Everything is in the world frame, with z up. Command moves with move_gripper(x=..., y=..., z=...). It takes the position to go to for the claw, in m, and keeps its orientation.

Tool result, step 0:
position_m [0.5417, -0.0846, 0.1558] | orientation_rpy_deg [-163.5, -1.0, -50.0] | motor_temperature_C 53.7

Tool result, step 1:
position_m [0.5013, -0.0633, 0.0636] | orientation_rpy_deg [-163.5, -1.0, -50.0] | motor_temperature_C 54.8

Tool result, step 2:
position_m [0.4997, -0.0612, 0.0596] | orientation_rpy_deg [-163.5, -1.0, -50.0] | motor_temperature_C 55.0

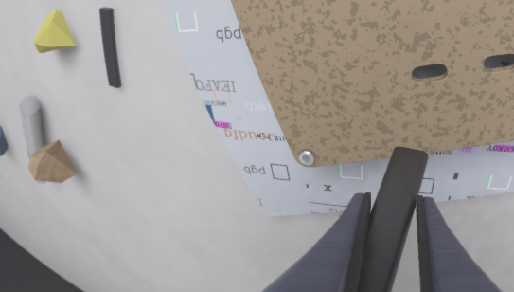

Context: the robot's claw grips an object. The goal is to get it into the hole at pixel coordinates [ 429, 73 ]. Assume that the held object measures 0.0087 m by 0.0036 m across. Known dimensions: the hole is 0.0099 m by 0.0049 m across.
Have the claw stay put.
move_gripper(x=0.4997, y=-0.0612, z=0.0596)
